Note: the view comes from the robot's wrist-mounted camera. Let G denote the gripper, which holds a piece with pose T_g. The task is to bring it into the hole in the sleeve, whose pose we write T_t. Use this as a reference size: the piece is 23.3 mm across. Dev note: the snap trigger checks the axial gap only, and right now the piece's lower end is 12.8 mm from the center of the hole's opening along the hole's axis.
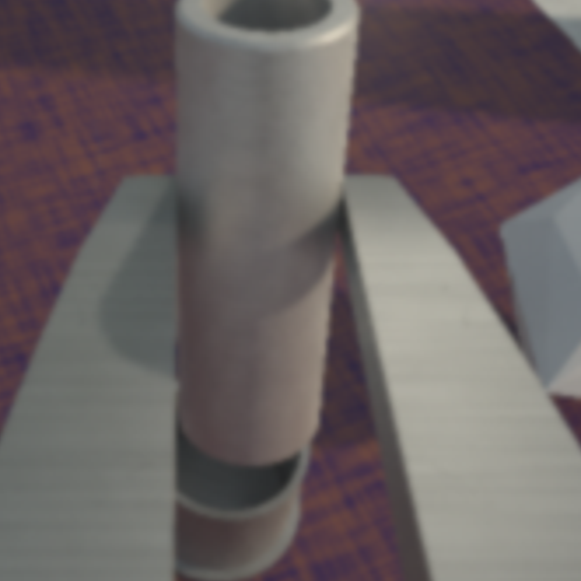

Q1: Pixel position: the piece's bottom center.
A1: x=248, y=411
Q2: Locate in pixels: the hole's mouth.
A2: x=227, y=440
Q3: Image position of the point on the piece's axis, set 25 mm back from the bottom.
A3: x=253, y=295
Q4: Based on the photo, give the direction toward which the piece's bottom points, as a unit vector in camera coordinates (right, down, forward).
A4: [0.01, 0.82, 0.58]
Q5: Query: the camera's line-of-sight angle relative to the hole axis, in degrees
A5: 28°
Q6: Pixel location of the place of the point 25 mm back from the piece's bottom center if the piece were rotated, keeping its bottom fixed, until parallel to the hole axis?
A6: x=268, y=329
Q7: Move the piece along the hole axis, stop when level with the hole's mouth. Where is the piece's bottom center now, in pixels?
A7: x=239, y=446
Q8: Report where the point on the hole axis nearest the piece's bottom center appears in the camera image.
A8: x=235, y=404
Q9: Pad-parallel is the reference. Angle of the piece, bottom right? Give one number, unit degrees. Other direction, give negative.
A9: 0
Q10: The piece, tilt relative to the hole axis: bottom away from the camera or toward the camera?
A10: toward
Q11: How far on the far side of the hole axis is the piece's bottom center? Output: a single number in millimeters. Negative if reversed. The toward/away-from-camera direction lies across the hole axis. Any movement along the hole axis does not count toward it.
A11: -0.6
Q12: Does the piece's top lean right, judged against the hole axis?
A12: no
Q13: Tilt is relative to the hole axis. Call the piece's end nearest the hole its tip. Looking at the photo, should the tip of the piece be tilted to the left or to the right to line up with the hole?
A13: To the left.
